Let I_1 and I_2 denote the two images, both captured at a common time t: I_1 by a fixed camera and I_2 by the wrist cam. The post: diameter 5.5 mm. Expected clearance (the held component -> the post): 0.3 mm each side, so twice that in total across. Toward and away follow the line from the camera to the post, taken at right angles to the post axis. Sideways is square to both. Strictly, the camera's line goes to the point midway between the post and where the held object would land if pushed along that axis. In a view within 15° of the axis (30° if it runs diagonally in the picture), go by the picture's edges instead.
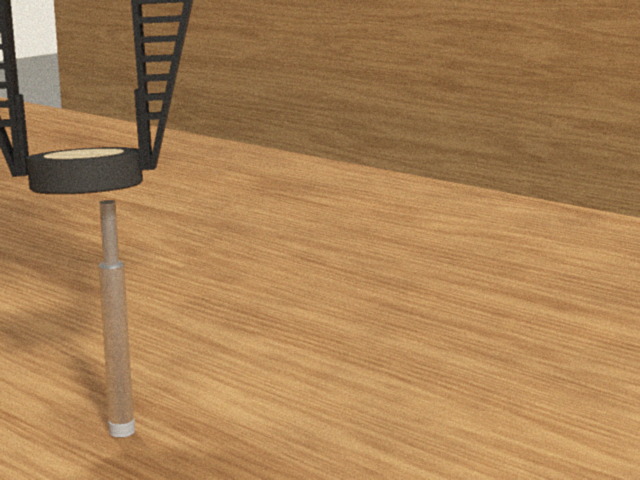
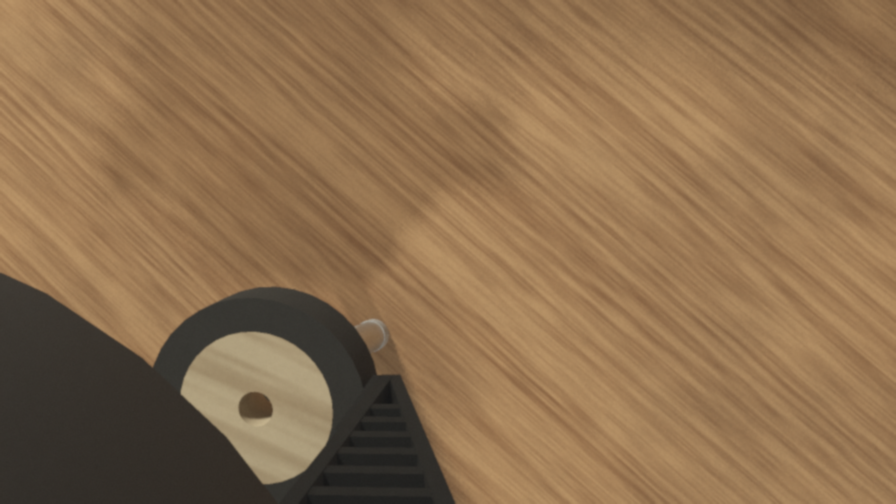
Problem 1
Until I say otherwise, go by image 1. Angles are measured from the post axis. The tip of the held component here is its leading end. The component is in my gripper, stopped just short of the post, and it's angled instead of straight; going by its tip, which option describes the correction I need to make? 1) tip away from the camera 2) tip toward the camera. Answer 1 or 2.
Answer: 1
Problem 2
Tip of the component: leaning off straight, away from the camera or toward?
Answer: Toward
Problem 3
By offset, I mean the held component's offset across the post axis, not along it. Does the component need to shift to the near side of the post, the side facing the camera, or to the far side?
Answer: far
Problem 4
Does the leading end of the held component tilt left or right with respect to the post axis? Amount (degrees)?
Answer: Right, 1 deg
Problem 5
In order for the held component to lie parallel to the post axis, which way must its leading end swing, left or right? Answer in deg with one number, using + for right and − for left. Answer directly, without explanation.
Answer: -1
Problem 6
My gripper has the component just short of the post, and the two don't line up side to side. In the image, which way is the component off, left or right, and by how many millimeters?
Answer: Left, 6.5 mm
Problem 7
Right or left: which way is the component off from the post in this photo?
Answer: It's off to the left.
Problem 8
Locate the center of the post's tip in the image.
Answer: (107, 201)
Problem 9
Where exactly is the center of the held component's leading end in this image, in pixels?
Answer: (86, 186)
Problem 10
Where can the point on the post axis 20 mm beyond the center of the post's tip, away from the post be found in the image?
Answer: (103, 144)
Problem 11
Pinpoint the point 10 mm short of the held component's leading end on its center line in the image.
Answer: (84, 157)
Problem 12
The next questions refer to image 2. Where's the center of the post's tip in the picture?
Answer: (258, 392)
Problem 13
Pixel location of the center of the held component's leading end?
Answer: (277, 388)
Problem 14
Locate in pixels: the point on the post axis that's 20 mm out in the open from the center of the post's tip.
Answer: (210, 416)
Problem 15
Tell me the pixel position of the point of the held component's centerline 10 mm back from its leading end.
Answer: (258, 406)
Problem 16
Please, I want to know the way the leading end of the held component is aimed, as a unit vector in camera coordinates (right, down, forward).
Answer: [0.12, -0.13, 0.98]
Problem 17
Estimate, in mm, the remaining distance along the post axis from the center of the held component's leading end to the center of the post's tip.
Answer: 6.1 mm
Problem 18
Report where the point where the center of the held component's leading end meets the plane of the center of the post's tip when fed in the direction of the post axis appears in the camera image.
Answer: (289, 382)
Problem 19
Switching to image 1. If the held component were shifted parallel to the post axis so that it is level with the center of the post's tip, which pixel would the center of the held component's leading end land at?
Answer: (88, 203)
